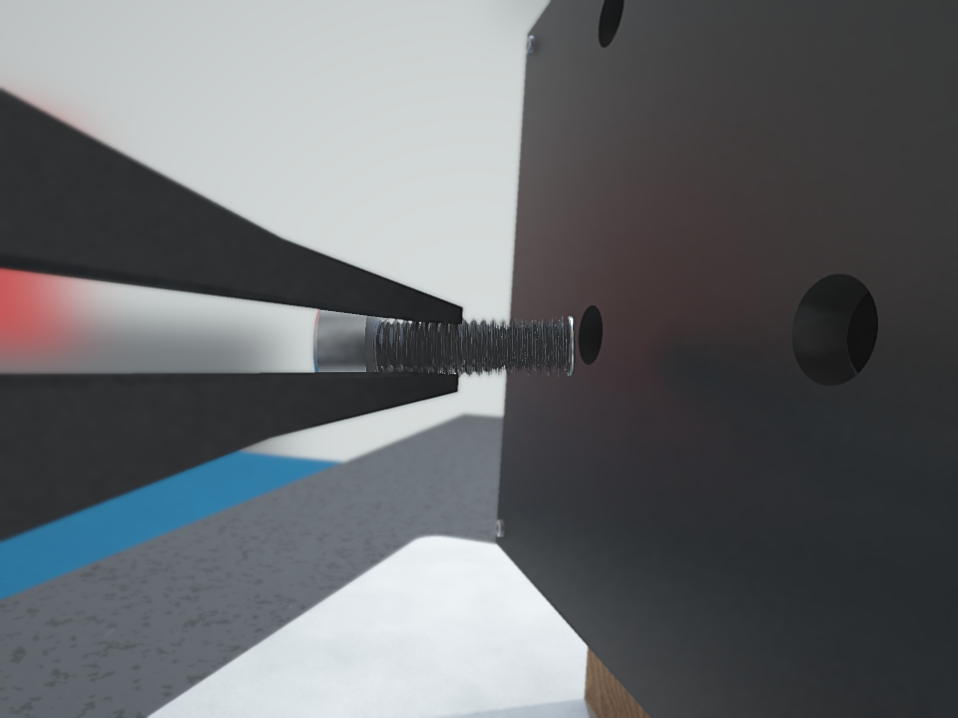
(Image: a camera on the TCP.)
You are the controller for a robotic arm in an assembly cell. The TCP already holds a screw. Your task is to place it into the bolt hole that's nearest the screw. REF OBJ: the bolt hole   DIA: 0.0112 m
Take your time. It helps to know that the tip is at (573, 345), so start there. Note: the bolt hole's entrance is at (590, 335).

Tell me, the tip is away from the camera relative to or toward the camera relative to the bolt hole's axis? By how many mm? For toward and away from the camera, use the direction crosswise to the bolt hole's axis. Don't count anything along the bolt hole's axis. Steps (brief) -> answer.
Tip at (573, 345), bolt hole at (590, 335)
Gap along the axis ≈ 9.6 mm
Pushed straight in, it lands at (628, 349)
Its miss has a component of 39.2 px toward the camera
Scale that way ≈ 2.45 px/mm
Offset = 39.2 / 2.45 = 16.0 mm
=> 16.0 mm toward
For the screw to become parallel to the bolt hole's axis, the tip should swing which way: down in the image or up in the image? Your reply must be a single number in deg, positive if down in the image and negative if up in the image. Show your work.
Tip at (573, 345)
30 mm back along its center line: (389, 348)
If it were straight, that would be at (386, 333)
The difference has a component of 16.5 px down in the image
At about 6.35 px/mm, that's 16.5 / 6.35 = 2.6 mm
Its back end leans asin(2.6 / 30) = 5° that way, so its tip points up in the image
=> 5
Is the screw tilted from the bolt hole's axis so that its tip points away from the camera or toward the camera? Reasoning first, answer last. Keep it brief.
If it were straight, the screw would be seen about 68° from end-on
It's seen about 87° from end-on
Its back end leans 87 - 68 = 19° away from the camera, so its tip points toward the camera
=> toward
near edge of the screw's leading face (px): (575, 347)
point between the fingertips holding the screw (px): (443, 348)
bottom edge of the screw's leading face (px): (573, 375)
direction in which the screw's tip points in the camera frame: [1.00, -0.01, -0.10]
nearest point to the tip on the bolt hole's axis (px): (541, 331)
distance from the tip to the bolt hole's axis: 16.2 mm
